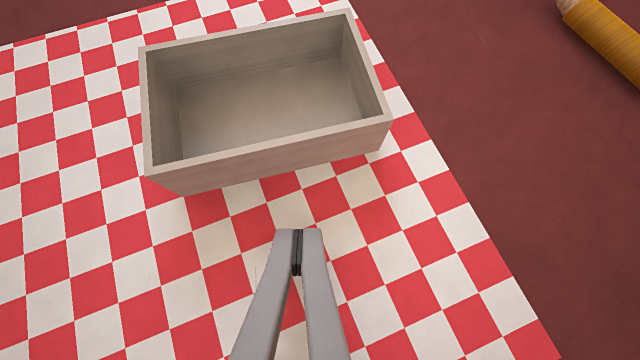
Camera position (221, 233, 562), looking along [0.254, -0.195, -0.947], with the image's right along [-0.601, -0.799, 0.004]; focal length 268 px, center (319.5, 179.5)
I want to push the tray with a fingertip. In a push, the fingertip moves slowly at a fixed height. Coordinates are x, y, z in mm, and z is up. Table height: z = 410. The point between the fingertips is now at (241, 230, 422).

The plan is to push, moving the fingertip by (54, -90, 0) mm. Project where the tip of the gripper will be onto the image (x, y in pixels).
(365, 79)

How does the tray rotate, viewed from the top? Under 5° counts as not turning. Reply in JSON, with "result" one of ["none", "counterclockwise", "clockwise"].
{"result": "counterclockwise"}
